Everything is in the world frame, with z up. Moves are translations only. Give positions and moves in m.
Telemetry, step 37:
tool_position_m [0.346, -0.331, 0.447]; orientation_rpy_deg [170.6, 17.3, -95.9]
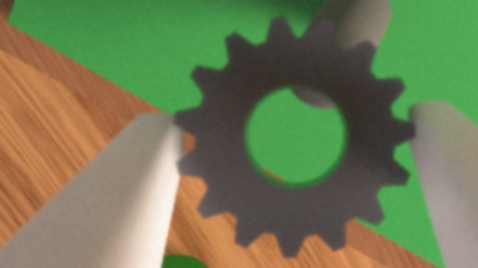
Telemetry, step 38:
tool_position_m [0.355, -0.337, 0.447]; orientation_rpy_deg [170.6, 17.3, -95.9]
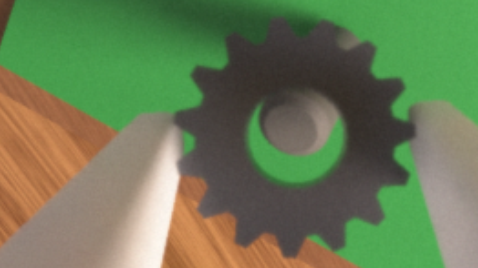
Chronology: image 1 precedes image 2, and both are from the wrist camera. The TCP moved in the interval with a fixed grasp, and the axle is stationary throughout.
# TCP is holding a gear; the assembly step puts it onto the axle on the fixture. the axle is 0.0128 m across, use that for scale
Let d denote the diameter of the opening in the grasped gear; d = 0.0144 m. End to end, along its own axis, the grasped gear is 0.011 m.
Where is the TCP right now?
[0.355, -0.337, 0.447]
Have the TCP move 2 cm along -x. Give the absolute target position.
[0.335, -0.337, 0.447]
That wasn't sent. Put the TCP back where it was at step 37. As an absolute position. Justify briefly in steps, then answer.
Now at [0.355, -0.337, 0.447]
Move by [-0.009, 0.006, 0.000]
x: 0.355 - 0.009 = 0.346
y: -0.337 + 0.006 = -0.331
z: 0.447 + 0.000 = 0.447
Final answer: [0.346, -0.331, 0.447]
